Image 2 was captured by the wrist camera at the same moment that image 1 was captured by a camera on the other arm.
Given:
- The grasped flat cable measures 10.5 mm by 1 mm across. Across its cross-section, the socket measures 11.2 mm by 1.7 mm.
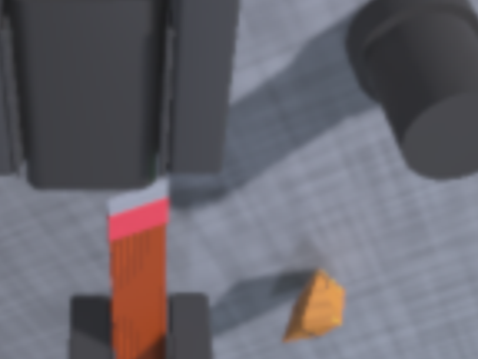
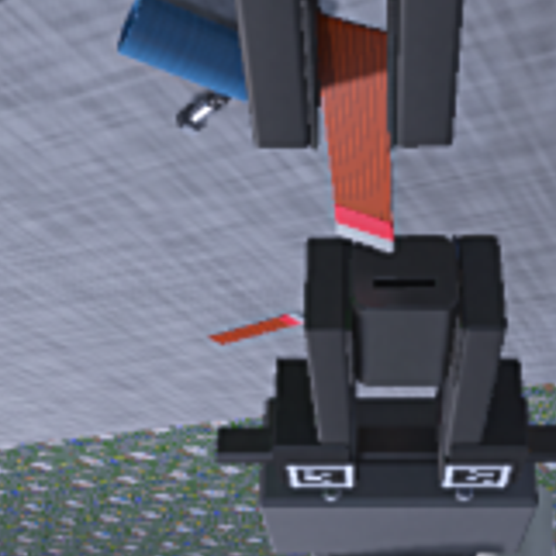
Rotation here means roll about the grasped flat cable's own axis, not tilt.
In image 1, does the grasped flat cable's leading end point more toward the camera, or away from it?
Toward
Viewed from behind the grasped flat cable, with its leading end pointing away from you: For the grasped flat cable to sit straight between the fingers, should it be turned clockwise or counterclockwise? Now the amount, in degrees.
Counterclockwise, 22.6°
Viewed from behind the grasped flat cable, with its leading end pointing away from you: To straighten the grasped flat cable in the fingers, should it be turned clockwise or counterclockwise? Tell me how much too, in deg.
Counterclockwise, 22.6°
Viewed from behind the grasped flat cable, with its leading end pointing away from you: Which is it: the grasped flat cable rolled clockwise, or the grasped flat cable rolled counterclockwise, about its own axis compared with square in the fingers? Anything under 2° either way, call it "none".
Clockwise
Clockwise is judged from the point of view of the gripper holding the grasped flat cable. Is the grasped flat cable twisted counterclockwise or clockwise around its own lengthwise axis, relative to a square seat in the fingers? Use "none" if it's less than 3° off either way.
Clockwise
